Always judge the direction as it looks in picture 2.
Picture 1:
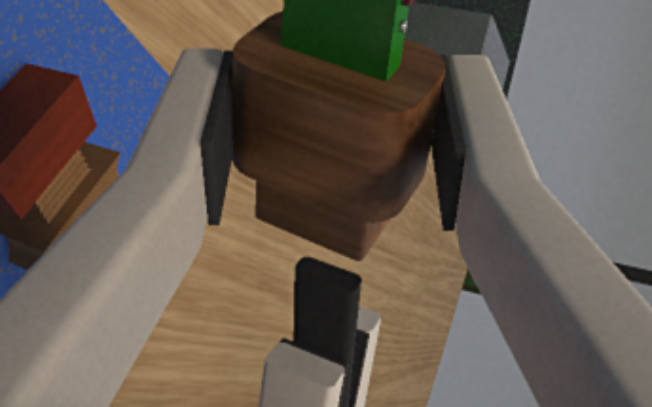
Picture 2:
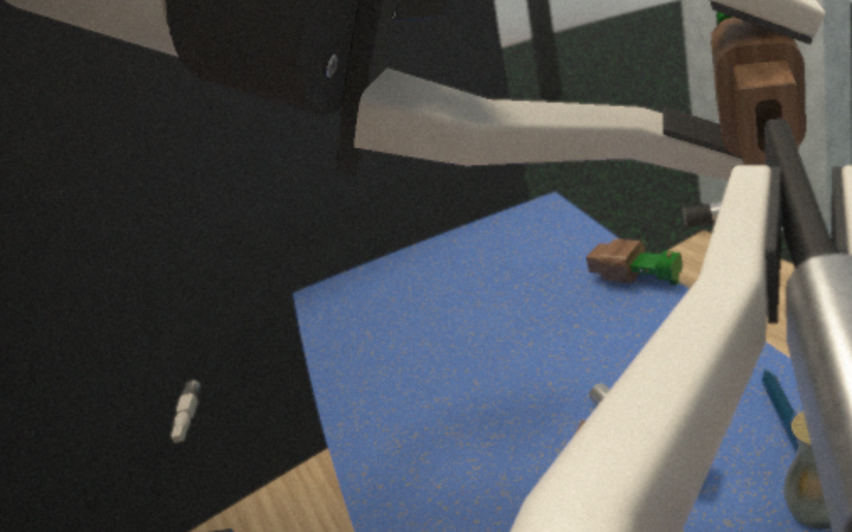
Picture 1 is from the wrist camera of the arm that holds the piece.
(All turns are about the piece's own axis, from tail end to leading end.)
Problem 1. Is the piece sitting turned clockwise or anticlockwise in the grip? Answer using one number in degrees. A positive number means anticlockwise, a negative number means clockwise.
26.2
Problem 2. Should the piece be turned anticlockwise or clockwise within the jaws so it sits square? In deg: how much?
Clockwise, 26.2°
